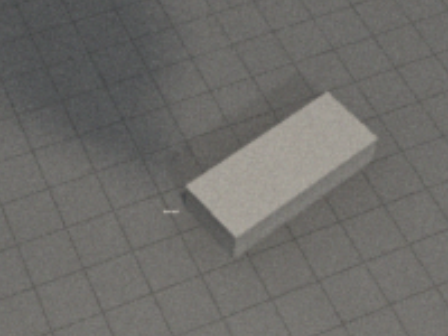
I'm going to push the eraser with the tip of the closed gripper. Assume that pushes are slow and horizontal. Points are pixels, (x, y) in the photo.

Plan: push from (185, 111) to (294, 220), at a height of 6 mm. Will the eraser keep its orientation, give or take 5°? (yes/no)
no
